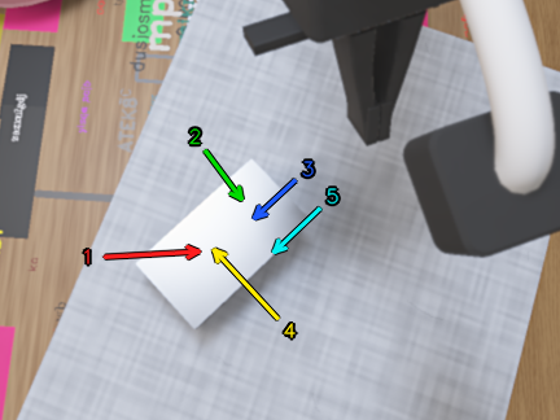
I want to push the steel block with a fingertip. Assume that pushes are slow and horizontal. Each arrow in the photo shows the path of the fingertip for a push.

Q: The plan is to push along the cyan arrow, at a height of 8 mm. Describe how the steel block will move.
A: It slides, and turns clockwise by about 15° (seen from above).
